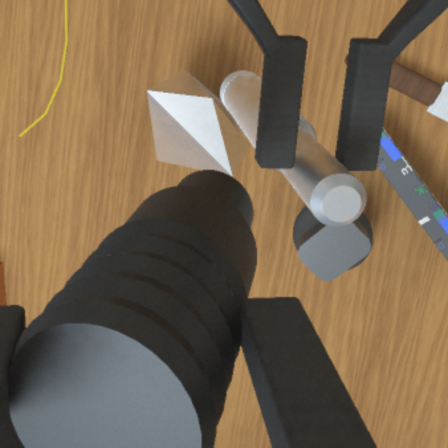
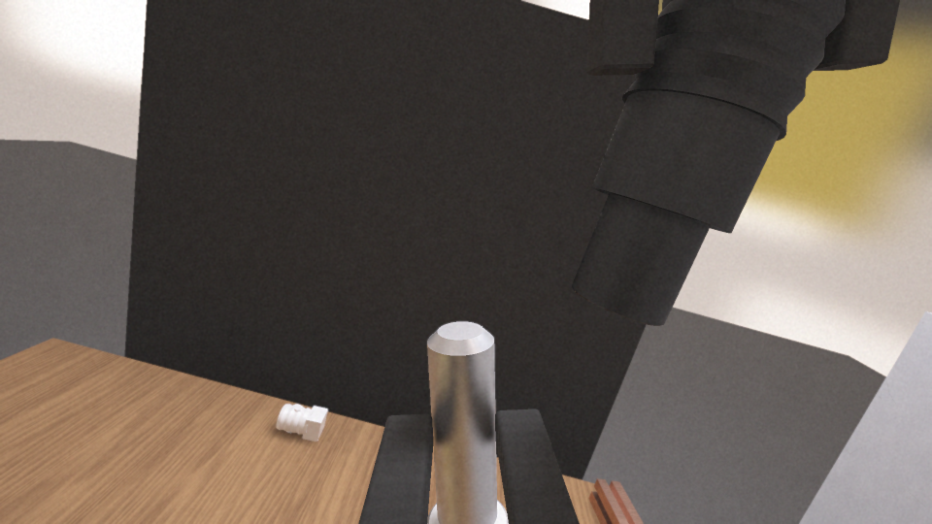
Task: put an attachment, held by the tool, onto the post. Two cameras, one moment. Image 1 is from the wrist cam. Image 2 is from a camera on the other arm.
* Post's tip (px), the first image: (341, 204)
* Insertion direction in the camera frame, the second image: [0.03, 0.97, 0.24]
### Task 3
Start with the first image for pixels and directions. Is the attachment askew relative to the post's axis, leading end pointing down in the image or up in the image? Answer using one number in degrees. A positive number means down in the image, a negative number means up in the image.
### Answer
0.5
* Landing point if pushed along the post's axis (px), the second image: (615, 323)
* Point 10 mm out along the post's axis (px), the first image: (360, 224)
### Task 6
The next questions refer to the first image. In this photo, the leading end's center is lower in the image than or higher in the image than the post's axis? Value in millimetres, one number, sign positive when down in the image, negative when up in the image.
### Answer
-1.1
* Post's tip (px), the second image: (460, 330)
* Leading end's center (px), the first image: (212, 208)
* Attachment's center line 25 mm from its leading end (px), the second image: (673, 172)
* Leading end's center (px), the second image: (616, 304)
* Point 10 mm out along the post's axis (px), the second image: (458, 278)
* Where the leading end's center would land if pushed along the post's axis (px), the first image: (209, 201)
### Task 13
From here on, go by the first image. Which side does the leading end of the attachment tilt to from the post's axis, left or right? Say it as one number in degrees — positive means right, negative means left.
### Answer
20.3
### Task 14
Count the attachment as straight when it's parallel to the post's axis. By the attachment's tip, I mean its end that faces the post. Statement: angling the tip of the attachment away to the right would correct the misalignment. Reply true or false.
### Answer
false
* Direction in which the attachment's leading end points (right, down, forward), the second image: [-0.32, 0.92, 0.22]
